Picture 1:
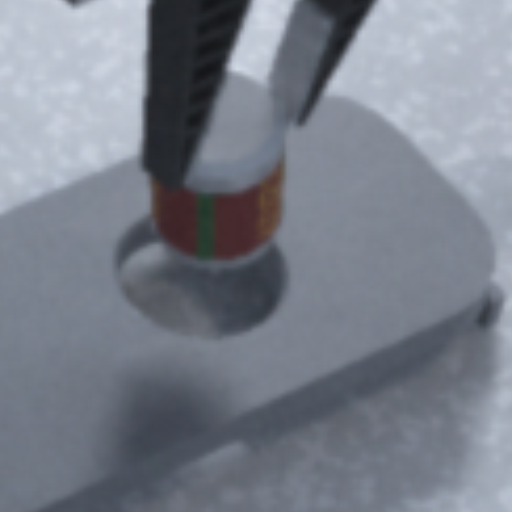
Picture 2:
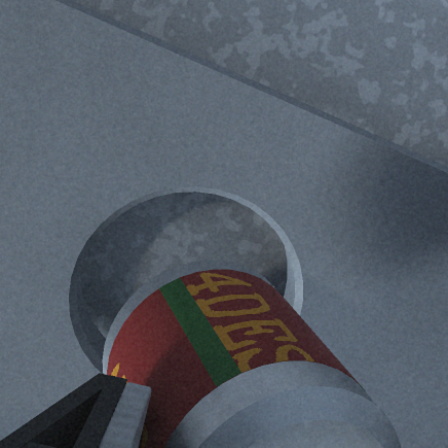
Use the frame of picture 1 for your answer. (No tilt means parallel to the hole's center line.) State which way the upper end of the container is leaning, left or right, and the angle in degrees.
Left, 6 degrees

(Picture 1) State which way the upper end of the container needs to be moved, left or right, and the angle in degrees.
Right, 6 degrees

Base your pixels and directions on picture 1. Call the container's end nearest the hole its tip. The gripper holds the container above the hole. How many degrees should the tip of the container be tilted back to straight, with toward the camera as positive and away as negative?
+11°

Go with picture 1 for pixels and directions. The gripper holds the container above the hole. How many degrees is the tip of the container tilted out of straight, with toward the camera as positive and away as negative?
-11°
